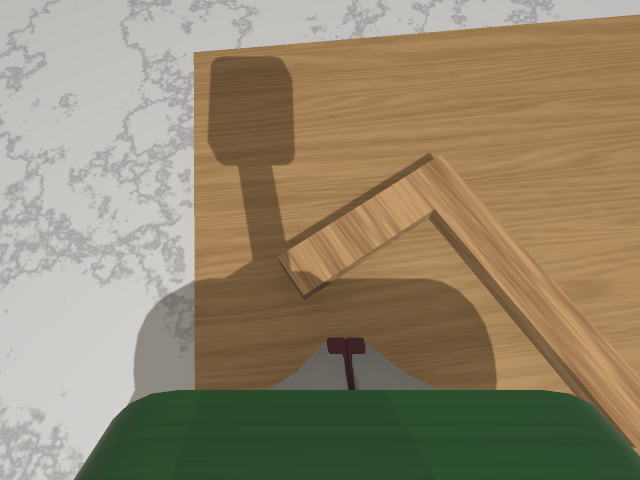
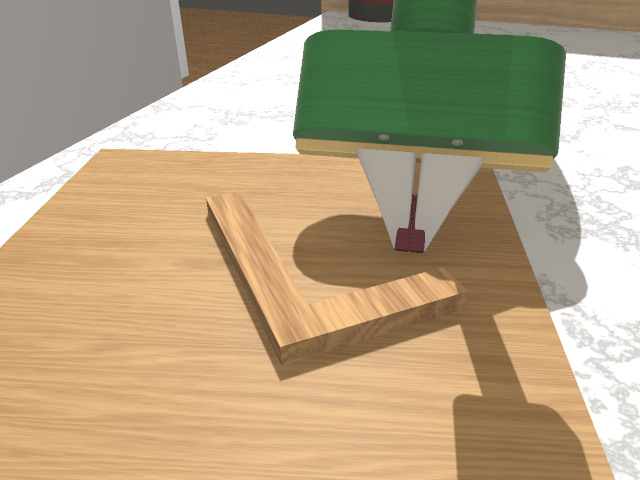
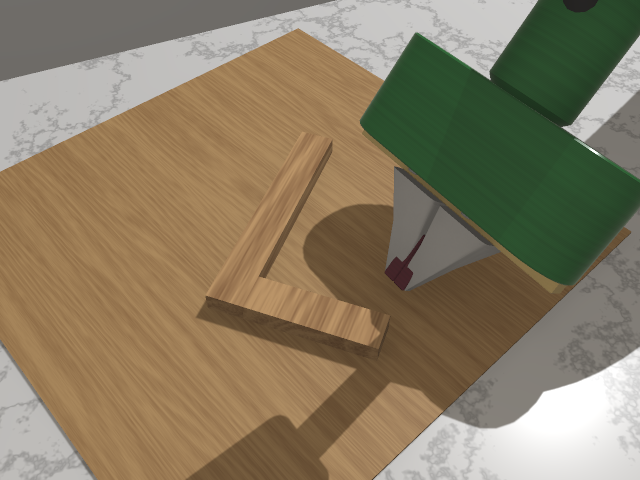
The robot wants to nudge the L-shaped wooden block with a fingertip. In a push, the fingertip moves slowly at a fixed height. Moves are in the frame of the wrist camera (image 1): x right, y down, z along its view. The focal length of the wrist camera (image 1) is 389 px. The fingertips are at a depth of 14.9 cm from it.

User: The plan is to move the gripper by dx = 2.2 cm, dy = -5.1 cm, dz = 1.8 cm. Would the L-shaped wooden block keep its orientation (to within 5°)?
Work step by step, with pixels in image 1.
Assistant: The push goes from (345, 344) to (393, 214).
In image 1, it goes mostly up.
The center of mass is at (462, 268).
The push's line passes left of the center of mass.
Pushing up, left of the center of mass, turns it clockwise.
Answer: No.

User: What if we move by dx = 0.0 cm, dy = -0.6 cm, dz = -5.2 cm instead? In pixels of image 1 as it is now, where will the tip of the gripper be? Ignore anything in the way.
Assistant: (358, 375)

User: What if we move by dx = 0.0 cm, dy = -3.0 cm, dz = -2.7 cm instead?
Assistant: (350, 271)
